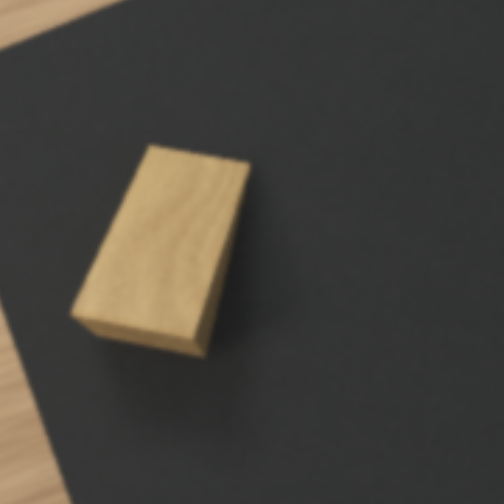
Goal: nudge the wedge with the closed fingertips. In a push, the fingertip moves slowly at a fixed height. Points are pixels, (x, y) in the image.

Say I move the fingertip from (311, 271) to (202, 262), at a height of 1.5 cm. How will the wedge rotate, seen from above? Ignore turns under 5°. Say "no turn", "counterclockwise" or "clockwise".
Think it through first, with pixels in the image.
In the image, it goes mostly left.
The center of mass is at (164, 264). Projected to the push's height, it's at (162, 260).
The push's line passes through the center of mass.
Pushing left, through the center of mass, slides it with almost no turn.
Answer: no turn
